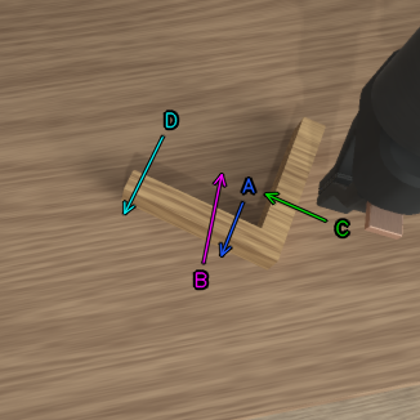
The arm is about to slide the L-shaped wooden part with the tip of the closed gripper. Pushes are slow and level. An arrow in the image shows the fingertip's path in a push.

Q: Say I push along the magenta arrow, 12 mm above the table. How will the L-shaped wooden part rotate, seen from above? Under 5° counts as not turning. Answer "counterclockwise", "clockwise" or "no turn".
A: clockwise

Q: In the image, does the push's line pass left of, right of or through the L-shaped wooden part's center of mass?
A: Left of it

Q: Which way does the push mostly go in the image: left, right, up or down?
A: up

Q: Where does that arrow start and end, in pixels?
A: From [203, 262] to [221, 174]
